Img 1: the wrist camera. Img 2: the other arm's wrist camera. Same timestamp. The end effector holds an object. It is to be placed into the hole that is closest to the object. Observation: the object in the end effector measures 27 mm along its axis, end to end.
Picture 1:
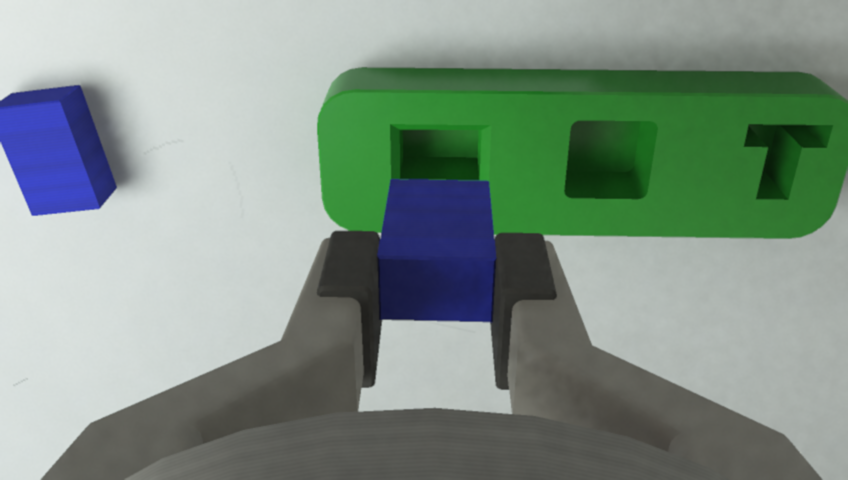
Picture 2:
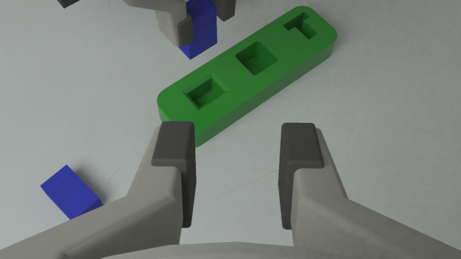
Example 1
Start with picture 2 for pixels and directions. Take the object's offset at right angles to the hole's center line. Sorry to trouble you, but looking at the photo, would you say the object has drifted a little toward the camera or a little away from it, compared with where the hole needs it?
away
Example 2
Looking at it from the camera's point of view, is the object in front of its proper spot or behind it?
behind
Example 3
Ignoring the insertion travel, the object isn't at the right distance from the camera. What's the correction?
Bring it closer to the camera.
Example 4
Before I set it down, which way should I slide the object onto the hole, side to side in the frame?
Right
